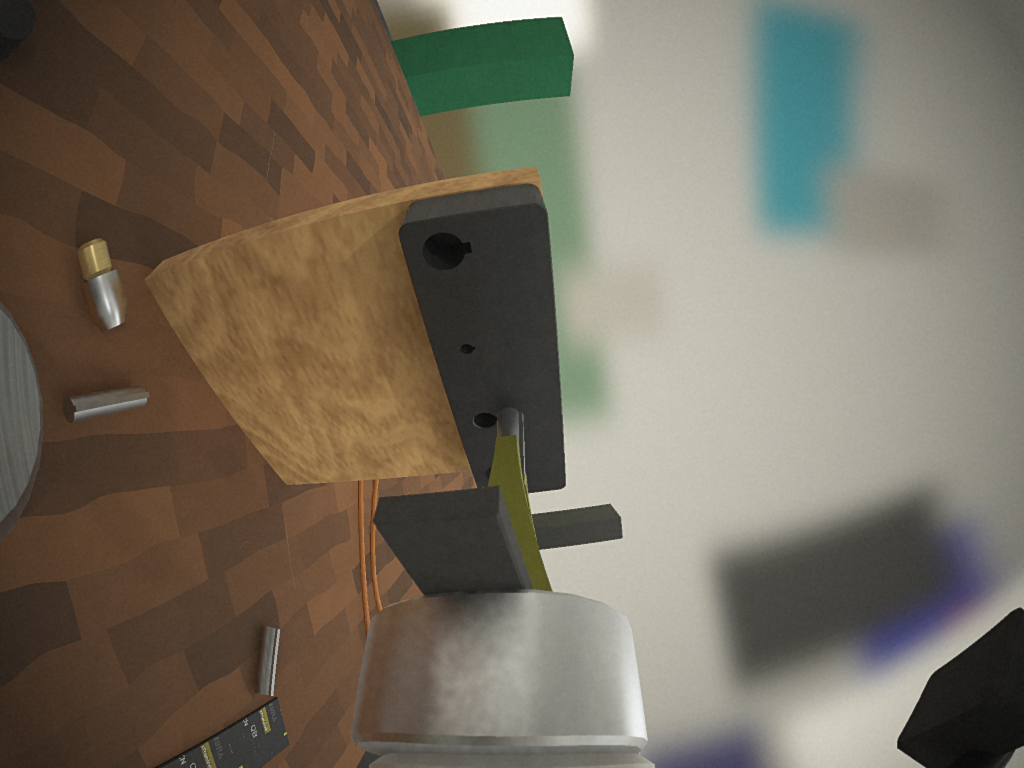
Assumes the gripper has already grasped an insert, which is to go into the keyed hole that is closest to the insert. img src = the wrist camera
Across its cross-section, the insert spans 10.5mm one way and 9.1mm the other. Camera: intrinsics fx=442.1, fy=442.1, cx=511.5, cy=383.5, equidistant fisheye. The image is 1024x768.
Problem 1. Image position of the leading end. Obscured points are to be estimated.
(508, 415)

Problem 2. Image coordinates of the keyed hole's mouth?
(484, 421)

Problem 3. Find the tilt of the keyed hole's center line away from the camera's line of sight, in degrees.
49 degrees

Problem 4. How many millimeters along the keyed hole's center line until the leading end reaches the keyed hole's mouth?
3.6 mm

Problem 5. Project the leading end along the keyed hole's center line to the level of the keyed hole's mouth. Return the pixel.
(508, 409)

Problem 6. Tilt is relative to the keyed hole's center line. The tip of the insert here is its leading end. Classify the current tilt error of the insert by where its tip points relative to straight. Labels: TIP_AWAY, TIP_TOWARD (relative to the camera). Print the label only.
TIP_AWAY

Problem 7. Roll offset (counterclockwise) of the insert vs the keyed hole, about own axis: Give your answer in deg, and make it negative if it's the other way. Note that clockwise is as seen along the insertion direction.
+3

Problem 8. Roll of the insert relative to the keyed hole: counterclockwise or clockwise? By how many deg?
counterclockwise, 3 degrees

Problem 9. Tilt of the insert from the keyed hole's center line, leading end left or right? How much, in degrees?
right, 3 degrees

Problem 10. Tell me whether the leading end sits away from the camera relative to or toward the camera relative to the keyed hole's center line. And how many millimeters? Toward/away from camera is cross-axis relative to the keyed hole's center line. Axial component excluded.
toward, 6.5 mm
